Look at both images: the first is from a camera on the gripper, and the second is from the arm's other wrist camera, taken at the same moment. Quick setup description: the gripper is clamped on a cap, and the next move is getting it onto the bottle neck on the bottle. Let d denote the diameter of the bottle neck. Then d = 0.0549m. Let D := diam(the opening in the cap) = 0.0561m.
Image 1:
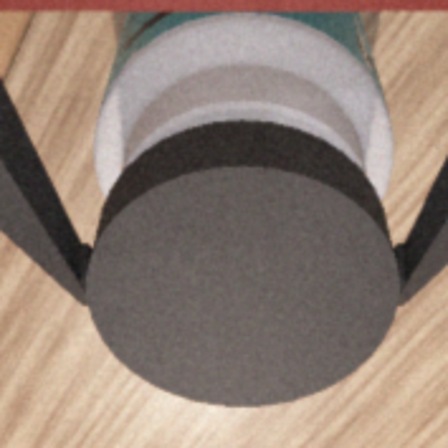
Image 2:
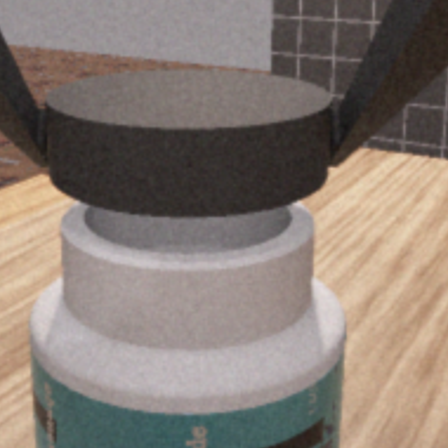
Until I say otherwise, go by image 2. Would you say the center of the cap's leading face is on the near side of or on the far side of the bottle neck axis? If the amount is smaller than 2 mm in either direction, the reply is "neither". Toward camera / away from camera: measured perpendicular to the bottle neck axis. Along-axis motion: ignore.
neither
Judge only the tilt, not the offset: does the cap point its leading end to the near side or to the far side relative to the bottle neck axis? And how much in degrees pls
0°
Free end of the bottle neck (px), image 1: (243, 220)
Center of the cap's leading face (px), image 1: (242, 248)
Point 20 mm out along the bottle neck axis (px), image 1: (243, 278)
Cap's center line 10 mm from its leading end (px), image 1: (242, 279)
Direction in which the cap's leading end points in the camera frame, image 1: [0.00, -0.63, 0.78]
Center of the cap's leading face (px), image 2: (188, 169)
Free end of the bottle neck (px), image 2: (187, 213)
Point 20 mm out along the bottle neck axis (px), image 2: (187, 123)
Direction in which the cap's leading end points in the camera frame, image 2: [0.00, 0.97, 0.26]
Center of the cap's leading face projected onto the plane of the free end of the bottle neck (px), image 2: (188, 212)
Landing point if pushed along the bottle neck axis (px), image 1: (243, 220)
